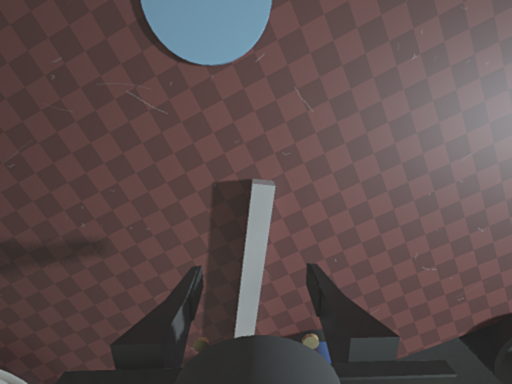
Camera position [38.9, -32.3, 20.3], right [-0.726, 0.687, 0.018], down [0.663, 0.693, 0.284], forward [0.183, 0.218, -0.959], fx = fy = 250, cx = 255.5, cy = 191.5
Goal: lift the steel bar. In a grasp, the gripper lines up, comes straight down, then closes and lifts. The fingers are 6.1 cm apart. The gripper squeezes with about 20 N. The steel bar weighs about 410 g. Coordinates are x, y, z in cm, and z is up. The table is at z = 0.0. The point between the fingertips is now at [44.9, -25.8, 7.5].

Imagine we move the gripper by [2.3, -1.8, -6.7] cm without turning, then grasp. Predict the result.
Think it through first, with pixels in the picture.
Open fingertips: [183, 231] and [255, 229]
Their height above the table: 0.9 cm
Way in: a finger hits the steel bar at [257, 225].
Answer: A finger hits the steel bar on the way in.

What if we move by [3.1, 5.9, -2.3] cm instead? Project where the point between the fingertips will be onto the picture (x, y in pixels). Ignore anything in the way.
[278, 328]

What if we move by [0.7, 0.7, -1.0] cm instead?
[253, 279]
